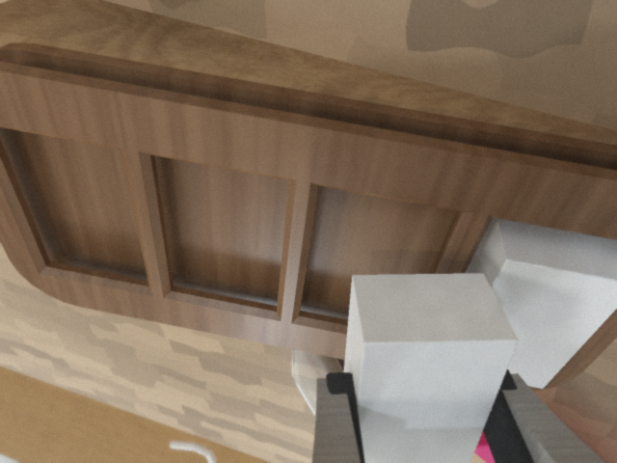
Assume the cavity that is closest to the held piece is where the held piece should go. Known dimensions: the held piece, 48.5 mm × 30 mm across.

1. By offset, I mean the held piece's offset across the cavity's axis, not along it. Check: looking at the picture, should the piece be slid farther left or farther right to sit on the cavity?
Farther left

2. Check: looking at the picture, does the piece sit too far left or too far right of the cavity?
Too far right

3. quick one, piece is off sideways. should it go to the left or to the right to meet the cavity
to the left

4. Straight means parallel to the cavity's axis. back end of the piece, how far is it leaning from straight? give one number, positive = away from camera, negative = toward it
-7°

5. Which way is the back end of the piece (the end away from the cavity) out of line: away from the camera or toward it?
Toward it

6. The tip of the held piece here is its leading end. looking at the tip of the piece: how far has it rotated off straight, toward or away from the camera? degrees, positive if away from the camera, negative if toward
+7°

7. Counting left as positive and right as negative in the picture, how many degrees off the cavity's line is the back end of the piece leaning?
-12°

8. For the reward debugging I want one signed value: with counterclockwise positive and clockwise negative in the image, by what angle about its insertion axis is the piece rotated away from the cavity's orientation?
6°

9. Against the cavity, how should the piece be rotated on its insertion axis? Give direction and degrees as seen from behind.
Clockwise 6°

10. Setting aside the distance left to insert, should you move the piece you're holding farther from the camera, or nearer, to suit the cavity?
Nearer

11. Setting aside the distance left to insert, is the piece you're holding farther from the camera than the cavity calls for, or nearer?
Farther
